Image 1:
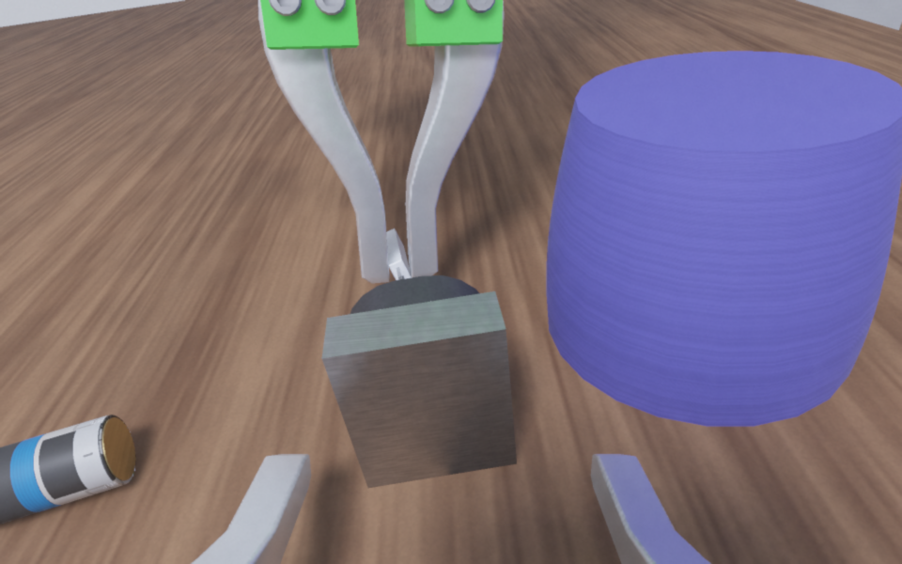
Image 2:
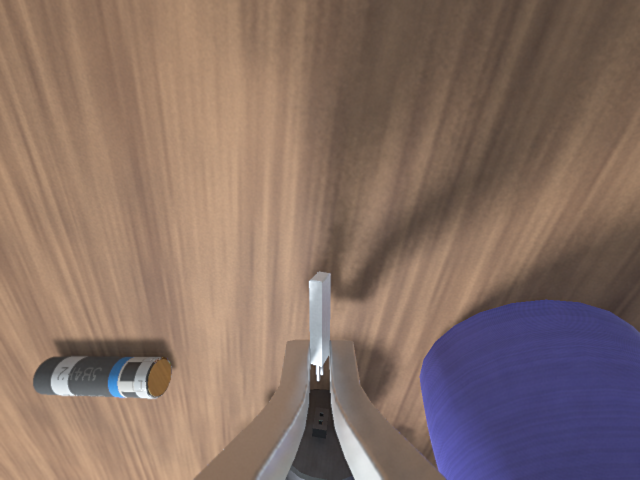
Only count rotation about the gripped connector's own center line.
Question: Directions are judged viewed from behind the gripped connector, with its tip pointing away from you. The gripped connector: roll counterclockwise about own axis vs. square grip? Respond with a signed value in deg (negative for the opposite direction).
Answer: -22.4

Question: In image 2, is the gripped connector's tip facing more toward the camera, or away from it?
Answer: away

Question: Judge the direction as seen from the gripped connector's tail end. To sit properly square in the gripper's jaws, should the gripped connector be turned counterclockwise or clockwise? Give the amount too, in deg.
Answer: counterclockwise, 22.4°

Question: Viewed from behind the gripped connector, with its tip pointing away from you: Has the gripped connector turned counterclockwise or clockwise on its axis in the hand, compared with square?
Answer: clockwise

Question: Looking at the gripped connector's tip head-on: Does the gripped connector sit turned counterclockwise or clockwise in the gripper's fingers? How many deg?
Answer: counterclockwise, 22.4°
